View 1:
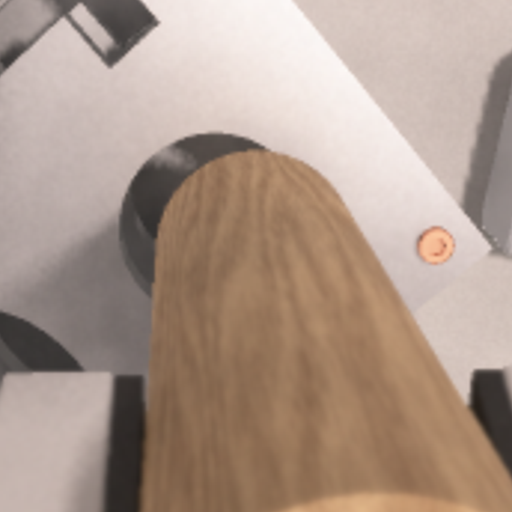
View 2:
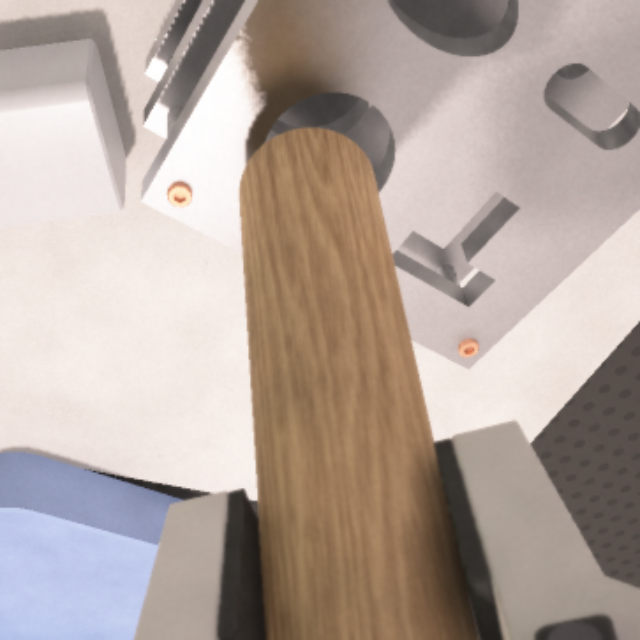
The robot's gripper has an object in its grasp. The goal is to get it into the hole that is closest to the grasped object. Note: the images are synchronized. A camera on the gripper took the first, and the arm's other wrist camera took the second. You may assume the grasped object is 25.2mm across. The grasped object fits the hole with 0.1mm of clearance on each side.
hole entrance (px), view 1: (214, 230)
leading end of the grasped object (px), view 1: (255, 251)
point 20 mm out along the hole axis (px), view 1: (216, 265)
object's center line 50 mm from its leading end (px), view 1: (283, 363)
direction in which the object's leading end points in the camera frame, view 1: [-0.03, -0.36, 0.93]
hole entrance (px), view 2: (329, 159)
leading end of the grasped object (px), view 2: (307, 193)
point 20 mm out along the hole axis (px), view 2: (341, 221)
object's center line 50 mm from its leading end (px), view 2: (334, 387)
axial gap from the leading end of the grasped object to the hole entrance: 9.9 mm
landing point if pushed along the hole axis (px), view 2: (302, 163)
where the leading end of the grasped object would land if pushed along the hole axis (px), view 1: (253, 234)
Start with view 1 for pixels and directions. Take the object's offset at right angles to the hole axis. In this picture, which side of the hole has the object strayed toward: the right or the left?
It has strayed toward the right.
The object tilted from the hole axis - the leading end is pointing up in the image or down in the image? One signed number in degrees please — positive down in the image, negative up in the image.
+0.5
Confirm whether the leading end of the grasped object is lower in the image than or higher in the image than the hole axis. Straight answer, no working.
lower
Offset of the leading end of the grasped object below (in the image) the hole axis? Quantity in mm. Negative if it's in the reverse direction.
+0.6
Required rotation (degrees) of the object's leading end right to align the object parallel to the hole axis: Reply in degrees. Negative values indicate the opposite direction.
+1.0
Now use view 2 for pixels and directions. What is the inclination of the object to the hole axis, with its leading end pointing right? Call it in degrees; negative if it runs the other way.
+0.9
